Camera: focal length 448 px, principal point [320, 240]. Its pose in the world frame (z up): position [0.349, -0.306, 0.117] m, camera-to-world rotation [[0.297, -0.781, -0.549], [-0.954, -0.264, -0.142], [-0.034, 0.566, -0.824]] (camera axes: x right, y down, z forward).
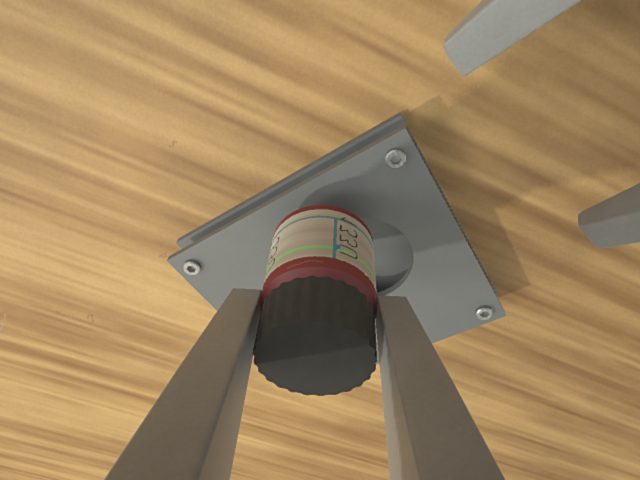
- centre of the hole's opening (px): [361, 261]
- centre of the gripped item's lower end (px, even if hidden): [323, 241]
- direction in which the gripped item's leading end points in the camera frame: [0.05, -0.63, 0.78]
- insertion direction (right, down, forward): [0.03, -0.57, 0.82]
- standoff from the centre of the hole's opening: 4.8 mm
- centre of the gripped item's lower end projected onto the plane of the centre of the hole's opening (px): [323, 231]
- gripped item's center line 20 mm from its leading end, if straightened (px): [320, 289]
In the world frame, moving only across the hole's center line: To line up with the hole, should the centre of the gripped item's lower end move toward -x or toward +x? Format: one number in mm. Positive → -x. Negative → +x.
6.6
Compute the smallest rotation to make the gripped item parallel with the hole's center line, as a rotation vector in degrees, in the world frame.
[0, 5, 0]
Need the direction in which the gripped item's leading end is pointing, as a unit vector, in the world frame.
[0.08, 0.01, -1.00]
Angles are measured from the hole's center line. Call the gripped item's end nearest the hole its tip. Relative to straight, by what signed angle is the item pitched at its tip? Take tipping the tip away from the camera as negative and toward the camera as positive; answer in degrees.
+4.5°
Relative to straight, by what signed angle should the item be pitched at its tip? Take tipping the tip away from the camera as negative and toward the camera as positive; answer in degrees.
-4.5°
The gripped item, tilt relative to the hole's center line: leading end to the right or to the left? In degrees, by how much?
1.2° right
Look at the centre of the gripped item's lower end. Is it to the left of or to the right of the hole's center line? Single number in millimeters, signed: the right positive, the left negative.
-10.7
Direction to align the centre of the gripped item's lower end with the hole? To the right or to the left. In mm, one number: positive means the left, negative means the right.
-10.7
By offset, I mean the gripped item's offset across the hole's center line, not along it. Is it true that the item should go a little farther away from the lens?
Yes
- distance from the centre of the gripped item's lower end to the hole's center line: 15.2 mm
